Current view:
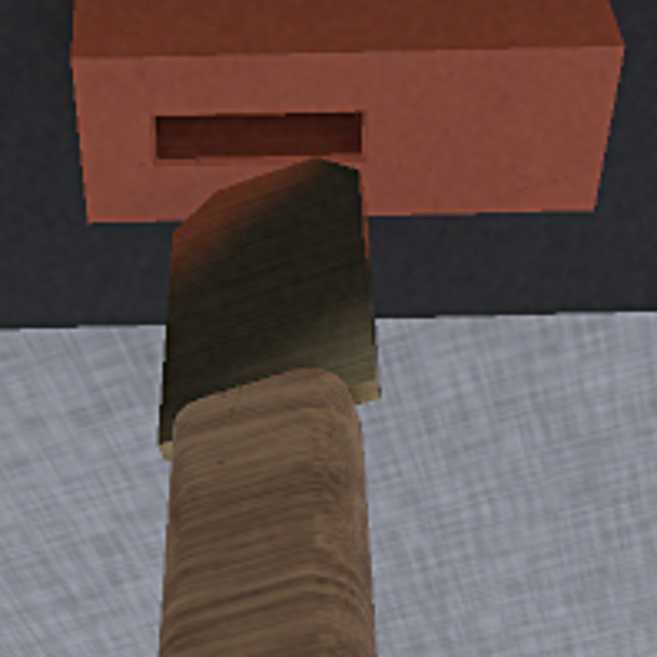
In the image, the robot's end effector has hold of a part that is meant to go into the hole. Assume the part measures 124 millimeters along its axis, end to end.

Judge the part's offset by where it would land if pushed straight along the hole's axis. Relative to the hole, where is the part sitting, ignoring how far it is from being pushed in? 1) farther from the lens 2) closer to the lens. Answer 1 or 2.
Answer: 2
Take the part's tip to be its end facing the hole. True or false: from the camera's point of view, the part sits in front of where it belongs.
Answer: True
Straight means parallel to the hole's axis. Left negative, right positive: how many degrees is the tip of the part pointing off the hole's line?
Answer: 2°
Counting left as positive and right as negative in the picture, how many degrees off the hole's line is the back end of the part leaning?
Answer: 2°
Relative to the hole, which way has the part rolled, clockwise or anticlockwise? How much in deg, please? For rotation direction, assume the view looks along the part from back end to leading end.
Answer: 20° anticlockwise
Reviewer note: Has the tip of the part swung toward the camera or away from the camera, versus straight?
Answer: The tip has swung 4° away from the camera.
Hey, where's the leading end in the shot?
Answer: (267, 177)
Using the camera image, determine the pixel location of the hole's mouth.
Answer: (259, 138)
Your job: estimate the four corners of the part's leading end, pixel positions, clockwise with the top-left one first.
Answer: (217, 190), (315, 156), (318, 165), (220, 198)
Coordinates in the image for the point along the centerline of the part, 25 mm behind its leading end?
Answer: (267, 284)
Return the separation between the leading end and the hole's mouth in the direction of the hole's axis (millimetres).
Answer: 17.1
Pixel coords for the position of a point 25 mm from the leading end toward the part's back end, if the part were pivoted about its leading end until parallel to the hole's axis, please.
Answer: (277, 297)
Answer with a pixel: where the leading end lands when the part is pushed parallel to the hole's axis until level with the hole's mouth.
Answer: (261, 106)
